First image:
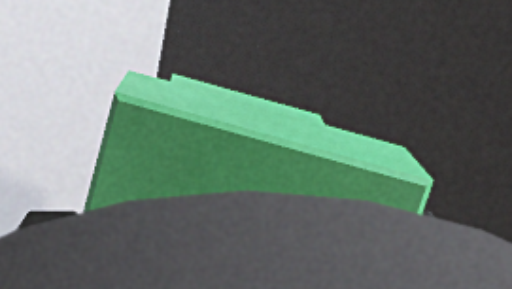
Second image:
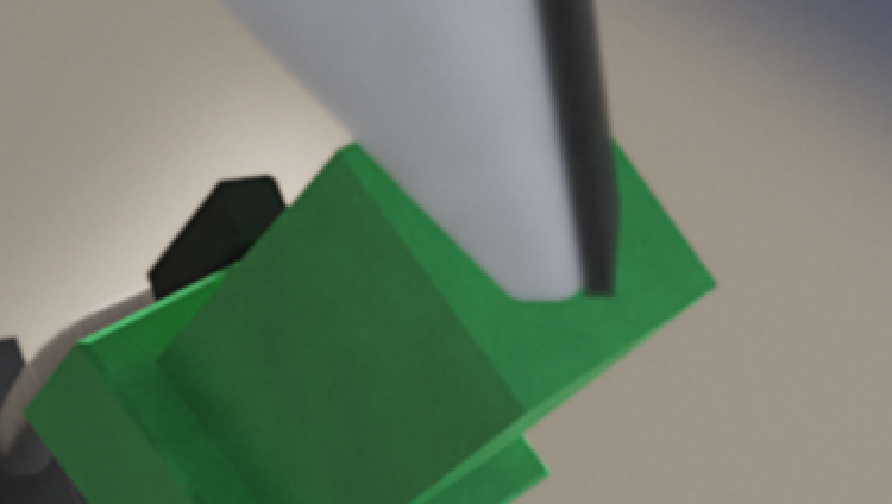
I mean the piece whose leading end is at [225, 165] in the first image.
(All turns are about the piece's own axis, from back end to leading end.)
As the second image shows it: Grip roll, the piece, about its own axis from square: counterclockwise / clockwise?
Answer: counterclockwise
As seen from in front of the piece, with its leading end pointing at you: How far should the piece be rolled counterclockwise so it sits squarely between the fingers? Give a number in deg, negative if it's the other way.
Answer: -16
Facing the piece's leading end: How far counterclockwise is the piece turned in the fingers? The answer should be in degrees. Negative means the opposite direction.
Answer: 16
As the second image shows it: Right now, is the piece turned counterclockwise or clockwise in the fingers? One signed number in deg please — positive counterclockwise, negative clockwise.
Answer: 16
